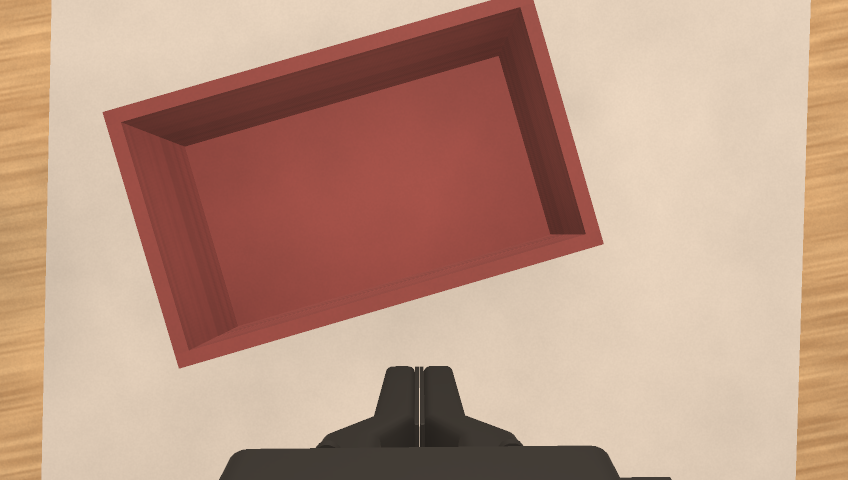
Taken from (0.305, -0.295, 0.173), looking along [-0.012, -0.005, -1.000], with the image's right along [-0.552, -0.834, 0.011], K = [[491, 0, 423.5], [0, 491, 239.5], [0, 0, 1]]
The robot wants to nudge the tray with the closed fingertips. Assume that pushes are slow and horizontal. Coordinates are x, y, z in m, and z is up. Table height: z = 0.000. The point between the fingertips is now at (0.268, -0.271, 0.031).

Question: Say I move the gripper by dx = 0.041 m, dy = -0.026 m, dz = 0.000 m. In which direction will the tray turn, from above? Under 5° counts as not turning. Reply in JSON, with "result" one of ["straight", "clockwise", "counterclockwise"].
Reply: {"result": "counterclockwise"}

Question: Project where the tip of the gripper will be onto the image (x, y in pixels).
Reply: (416, 217)

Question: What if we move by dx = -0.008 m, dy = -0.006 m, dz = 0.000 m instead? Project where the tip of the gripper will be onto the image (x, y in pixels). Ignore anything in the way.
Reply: (452, 395)

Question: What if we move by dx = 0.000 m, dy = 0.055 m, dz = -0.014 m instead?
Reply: (275, 467)

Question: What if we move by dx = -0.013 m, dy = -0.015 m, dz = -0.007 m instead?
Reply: (485, 386)

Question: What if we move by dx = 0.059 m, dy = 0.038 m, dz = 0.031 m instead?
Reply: (136, 302)
